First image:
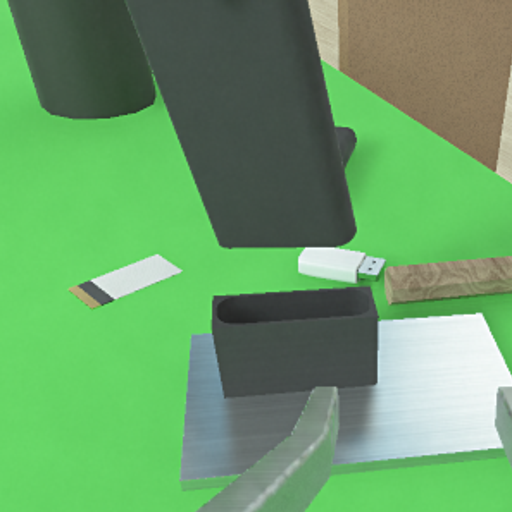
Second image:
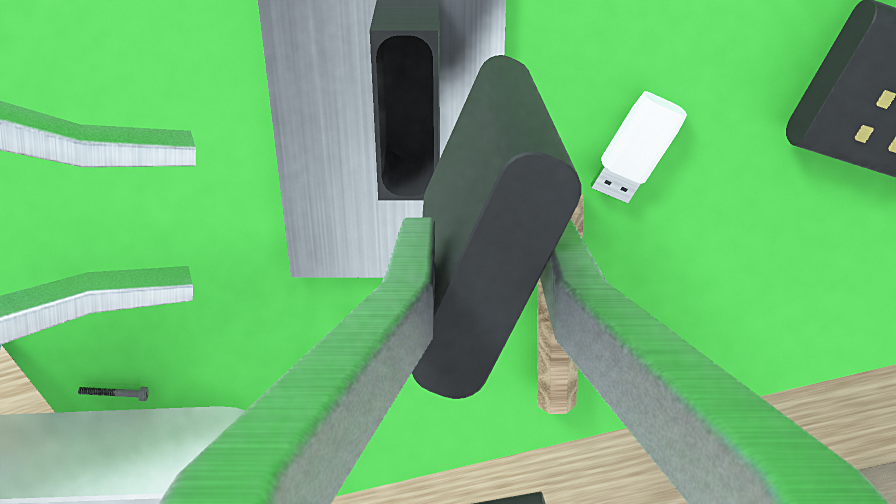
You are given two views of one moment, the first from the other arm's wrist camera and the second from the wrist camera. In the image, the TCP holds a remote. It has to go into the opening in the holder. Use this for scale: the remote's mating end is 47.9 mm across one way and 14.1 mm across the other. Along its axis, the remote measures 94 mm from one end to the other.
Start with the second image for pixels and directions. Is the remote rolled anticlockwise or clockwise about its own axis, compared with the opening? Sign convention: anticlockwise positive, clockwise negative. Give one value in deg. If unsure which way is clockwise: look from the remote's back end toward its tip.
-23.5

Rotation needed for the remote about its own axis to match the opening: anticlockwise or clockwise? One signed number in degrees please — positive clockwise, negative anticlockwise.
-23.5

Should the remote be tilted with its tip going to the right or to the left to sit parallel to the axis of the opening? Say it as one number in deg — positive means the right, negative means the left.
-0.2

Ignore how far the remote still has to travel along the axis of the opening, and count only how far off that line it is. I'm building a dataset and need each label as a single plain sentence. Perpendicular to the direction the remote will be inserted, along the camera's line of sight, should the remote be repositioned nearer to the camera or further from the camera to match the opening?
It should be repositioned further from the camera.

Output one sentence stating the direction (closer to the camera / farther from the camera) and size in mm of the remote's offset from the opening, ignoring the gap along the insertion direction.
The remote is 0.9 mm closer to the camera.

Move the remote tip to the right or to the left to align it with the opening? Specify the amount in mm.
19.4 mm left

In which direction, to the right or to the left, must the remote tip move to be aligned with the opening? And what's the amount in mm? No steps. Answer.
19.4 mm left

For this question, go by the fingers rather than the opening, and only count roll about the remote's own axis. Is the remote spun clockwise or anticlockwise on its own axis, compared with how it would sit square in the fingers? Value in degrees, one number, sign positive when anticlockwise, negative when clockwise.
-23.5

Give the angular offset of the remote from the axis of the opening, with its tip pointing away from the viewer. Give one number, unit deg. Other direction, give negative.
+11.1
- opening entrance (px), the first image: (294, 306)
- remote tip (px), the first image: (286, 237)
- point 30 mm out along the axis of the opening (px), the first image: (287, 219)
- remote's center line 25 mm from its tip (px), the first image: (264, 164)
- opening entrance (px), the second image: (406, 120)
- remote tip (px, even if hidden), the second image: (476, 141)
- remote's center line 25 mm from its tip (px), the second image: (479, 167)
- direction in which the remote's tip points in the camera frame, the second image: [0.00, -0.38, 0.93]
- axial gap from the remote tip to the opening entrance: 14.2 mm
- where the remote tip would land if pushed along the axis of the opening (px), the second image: (474, 119)
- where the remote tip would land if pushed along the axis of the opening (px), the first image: (289, 274)

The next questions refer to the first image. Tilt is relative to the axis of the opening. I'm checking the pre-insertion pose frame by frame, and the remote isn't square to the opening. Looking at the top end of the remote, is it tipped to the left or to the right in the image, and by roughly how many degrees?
To the left, about 11.1°

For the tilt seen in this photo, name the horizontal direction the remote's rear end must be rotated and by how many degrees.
Right, 11.1°

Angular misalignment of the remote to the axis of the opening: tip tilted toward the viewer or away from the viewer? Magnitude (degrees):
0.1° away
